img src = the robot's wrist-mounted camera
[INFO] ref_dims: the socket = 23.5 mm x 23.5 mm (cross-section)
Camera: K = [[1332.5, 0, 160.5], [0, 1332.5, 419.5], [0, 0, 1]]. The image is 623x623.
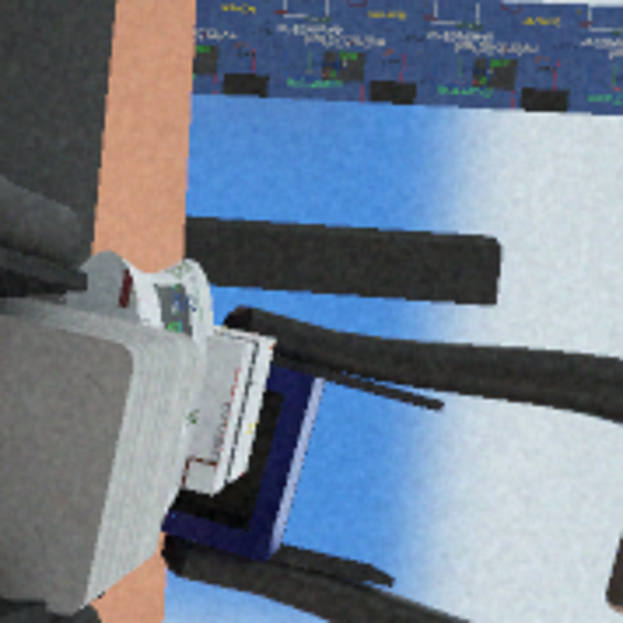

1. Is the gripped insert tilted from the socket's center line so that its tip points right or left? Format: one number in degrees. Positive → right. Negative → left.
4

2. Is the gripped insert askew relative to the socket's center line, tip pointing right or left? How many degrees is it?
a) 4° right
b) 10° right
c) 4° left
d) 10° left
a

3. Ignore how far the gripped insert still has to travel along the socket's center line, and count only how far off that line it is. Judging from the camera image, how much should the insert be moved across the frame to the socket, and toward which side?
2 mm toward the left

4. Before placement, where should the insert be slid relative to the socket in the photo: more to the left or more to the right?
It should be slid more to the left.

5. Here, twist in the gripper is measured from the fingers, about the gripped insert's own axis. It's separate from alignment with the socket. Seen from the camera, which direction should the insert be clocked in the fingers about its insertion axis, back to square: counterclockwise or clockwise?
counterclockwise

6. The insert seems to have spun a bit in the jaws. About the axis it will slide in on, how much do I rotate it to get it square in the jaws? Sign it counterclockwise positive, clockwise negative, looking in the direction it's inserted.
17°

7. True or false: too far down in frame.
False

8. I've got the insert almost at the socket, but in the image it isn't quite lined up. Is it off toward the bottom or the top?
top

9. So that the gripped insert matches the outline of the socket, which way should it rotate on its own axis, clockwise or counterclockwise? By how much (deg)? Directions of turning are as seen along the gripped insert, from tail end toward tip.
2° clockwise

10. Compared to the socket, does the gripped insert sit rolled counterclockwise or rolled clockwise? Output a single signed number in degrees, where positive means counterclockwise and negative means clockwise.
2

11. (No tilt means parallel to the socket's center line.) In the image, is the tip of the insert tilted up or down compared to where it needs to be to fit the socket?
up

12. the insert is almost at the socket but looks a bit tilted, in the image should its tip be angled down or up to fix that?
its tip should be angled down.

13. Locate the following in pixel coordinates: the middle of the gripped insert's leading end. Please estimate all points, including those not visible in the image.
(196, 389)

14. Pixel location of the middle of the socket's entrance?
(198, 444)

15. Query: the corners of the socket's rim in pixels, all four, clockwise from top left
(149, 357), (285, 394), (247, 531), (113, 492)

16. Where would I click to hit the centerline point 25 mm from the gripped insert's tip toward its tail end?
(156, 402)

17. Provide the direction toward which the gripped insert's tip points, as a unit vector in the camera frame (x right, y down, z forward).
[0.25, -0.09, 0.96]

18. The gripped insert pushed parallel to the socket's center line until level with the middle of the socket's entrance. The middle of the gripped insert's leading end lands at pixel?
(208, 391)

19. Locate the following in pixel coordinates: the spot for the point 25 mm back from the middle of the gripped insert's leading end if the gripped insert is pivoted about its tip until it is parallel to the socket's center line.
(168, 386)
